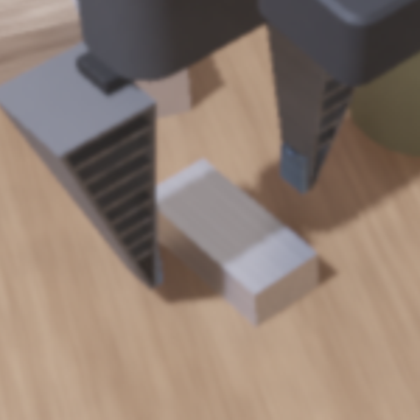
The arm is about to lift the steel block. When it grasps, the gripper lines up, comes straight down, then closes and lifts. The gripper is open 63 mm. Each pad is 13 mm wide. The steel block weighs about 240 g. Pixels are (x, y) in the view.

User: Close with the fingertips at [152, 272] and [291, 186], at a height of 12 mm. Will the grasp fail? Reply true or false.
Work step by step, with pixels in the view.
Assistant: Way in: clear.
The fingers overlap it by 6 mm from their tips.
Width at the pads: 27 mm
Once gripped, the pads press on it head-on.
Weight: about 240 g
Center of mass: [229, 240], 4 mm horizontally from the middle of where it's gripped
The pads can hold that.
Answer: false
